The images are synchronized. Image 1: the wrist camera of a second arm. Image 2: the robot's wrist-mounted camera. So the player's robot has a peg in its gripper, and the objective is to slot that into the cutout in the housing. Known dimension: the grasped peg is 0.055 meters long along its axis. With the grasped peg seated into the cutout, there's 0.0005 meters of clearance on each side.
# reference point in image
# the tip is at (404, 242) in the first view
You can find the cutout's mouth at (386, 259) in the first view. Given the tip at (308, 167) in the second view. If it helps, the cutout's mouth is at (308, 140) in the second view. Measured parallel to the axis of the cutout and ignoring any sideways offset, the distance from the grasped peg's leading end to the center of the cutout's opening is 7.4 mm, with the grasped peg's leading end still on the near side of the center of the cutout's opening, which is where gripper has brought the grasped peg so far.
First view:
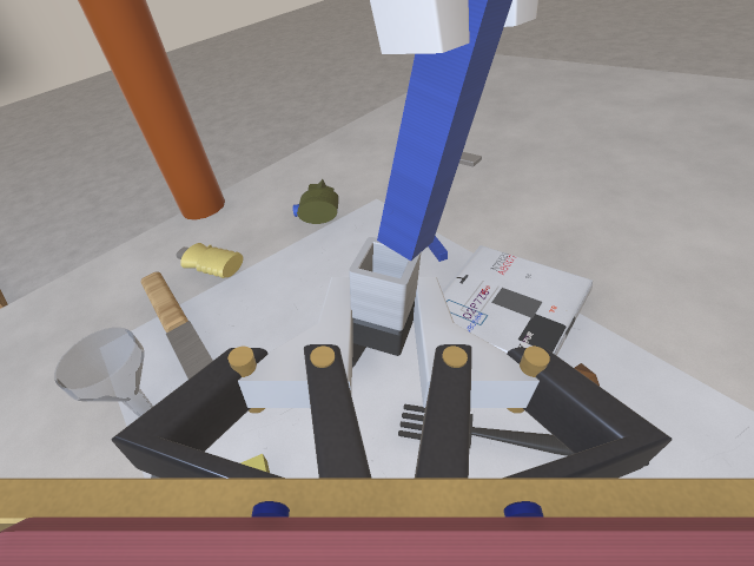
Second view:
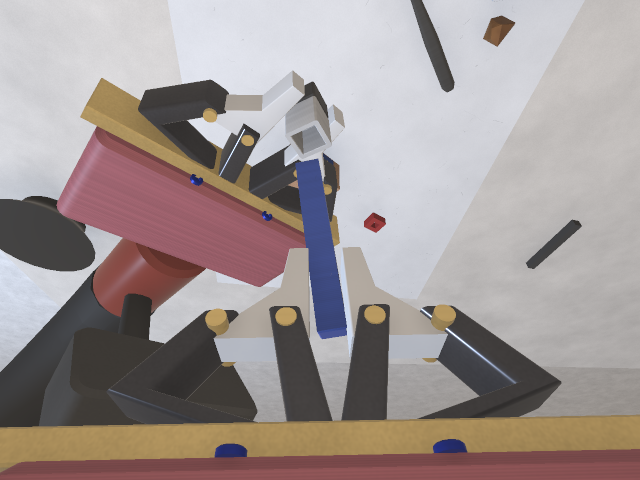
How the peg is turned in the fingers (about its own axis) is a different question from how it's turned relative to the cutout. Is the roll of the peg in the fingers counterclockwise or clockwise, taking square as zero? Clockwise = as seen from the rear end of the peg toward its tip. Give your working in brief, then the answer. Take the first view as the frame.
Across its tip, its midline runs from (390, 234) to (419, 251)
Square in the fingers, that would run from (392, 233) to (418, 252)
So it's rolled about 9° counterclockwise
Answer: counterclockwise

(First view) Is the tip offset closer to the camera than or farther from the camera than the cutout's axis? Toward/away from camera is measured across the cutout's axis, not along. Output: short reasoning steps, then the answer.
The first view: tip at (404, 242), cutout at (386, 259)
The second view: tip at (308, 167), cutout at (308, 140)
Let g be the gap along the axis, d the offset away from the first view's camera, and s the offset to the right in the first view
s ≈ 3.4 mm
In the first view it looks 3.2 mm out along the axis: 0.76 g + 0.65 d - 0.02 s = 3.2
In the second view it looks 8.5 mm out along the axis: 0.62 g - 0.5 d + 0.61 s = 8.5
Solving: g = 7.4 mm, d = -3.6 mm
Answer: closer

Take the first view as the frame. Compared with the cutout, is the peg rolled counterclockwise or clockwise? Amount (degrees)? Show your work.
Across its tip, its midline runs from (390, 234) to (419, 251)
Matched to the cutout, that would run from (387, 236) to (422, 248)
So it's rolled about 18° clockwise
Answer: 18° clockwise

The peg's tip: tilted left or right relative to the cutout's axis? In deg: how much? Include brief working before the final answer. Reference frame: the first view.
Tip at (404, 242)
30 mm back along its center line: (450, 73)
If it were straight, that would be at (418, 67)
The difference has a component of 31.4 px right
At about 7.5 px/mm, that's 31.4 / 7.5 = 4.2 mm
Its rear end leans asin(4.2 / 30) = 8° that way, so its tip points left
Answer: 8° left

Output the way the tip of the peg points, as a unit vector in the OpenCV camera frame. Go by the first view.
[-0.14, 0.69, 0.71]

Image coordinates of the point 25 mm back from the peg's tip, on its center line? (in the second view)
(318, 232)

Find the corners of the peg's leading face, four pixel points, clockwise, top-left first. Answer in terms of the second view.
(296, 162), (317, 158), (319, 171), (300, 175)

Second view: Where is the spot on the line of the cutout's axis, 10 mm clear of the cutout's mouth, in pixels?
(310, 161)

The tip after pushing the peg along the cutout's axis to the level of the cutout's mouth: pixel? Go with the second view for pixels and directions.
(307, 152)

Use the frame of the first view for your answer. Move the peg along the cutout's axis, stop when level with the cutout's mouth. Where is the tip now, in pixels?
(402, 272)
